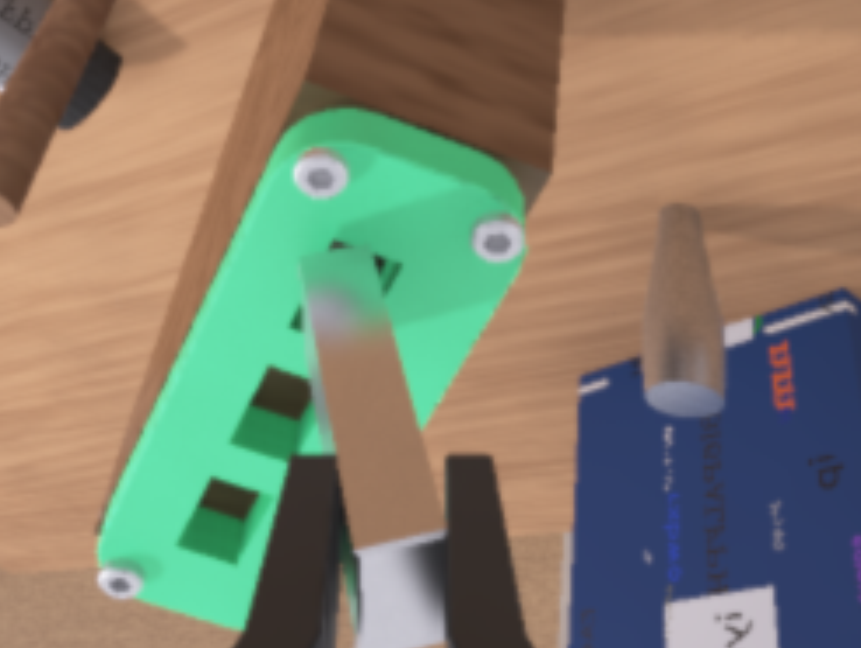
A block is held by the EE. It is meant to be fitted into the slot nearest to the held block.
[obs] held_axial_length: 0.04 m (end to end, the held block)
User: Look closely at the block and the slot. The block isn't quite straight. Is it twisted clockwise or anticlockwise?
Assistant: anticlockwise

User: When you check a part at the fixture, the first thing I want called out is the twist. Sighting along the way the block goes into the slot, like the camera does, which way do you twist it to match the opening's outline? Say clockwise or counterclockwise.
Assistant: clockwise

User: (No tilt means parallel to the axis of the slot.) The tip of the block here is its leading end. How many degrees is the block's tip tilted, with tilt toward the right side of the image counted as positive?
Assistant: -15°

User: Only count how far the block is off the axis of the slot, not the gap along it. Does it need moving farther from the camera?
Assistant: Yes.

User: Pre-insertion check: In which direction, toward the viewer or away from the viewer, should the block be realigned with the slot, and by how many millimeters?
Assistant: Away from the viewer, 1.3 mm

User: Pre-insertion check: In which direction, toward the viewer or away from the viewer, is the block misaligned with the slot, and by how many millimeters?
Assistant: Toward the viewer, 1.3 mm

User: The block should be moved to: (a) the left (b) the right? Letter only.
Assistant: b

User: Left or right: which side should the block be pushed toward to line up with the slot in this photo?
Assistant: right

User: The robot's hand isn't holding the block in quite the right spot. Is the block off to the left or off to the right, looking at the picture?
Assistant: It's off to the left.

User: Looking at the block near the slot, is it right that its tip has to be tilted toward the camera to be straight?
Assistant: Yes
